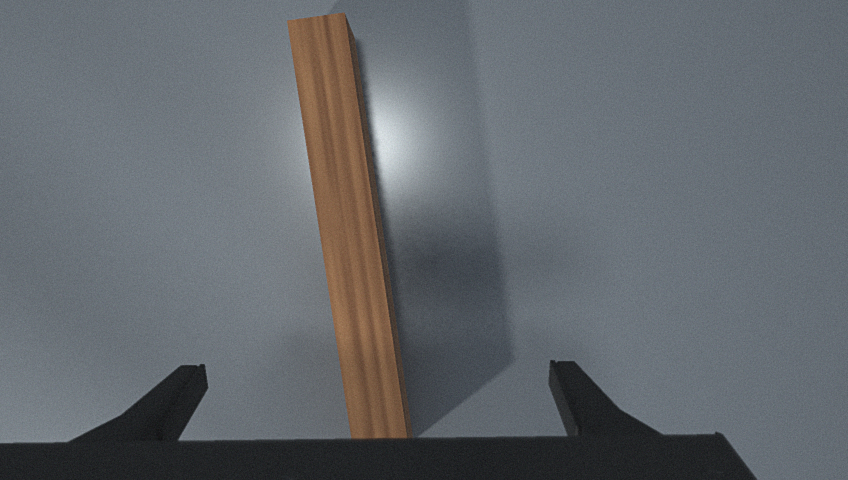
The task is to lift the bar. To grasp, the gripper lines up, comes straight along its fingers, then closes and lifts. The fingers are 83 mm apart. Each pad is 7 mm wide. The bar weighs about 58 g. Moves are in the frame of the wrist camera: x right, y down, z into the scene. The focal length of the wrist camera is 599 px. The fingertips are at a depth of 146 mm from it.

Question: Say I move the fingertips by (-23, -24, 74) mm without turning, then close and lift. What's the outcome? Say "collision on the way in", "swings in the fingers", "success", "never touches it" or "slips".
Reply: success

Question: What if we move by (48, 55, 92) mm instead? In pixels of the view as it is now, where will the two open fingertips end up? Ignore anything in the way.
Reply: (412, 461) and (622, 458)

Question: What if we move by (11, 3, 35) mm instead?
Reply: (286, 359) and (561, 356)

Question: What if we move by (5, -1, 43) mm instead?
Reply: (273, 342) and (537, 339)

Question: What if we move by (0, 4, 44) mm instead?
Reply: (257, 355) and (519, 352)

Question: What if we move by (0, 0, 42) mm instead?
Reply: (255, 345) and (521, 342)

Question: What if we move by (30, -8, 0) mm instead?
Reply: (330, 342) and (671, 338)
